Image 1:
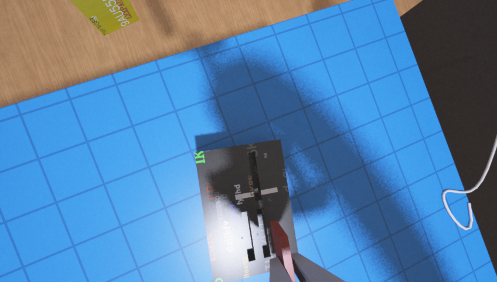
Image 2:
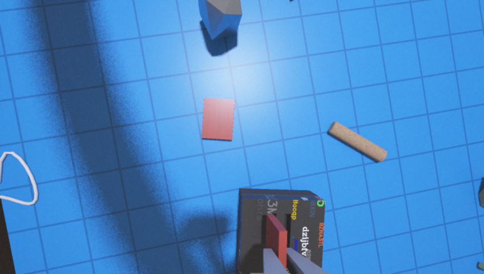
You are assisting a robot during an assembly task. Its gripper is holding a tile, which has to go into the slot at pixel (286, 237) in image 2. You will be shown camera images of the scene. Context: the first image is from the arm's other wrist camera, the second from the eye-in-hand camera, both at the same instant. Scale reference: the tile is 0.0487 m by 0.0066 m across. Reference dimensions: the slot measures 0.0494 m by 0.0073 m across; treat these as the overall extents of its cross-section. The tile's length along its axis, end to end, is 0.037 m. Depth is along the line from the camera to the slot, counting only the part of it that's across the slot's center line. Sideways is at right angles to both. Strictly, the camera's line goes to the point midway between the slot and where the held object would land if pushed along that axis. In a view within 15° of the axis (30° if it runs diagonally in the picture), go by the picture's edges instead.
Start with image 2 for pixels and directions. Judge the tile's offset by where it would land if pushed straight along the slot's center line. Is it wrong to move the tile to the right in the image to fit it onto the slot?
No

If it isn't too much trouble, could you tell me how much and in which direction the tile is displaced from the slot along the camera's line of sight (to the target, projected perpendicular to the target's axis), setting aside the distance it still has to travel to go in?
18 mm toward the camera

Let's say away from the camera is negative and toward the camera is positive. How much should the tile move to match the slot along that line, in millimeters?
-18 mm

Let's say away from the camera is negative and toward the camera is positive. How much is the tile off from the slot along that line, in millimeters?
+18 mm

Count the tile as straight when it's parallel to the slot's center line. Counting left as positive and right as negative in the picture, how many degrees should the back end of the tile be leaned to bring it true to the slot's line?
3.1°

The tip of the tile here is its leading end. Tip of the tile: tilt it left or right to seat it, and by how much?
Right by 3.1°
